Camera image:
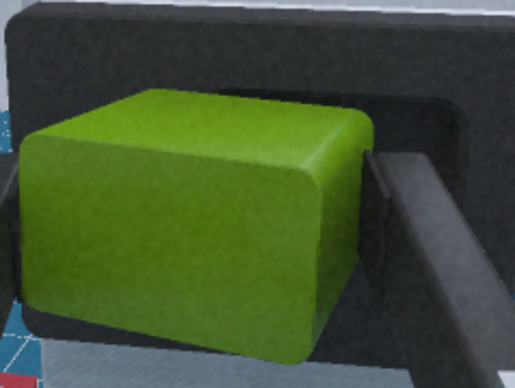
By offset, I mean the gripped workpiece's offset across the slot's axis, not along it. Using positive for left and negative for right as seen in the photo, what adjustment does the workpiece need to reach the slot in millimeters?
-18 mm

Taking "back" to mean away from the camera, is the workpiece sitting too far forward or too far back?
too far forward

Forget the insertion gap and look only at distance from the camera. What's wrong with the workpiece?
Too close to the camera.

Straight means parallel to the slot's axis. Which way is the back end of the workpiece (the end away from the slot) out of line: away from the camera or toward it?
Toward it

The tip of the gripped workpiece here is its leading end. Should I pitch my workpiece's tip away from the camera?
No.

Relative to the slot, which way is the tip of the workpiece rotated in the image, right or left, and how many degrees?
Right, 14 degrees

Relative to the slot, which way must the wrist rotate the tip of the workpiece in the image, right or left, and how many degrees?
Left, 14 degrees
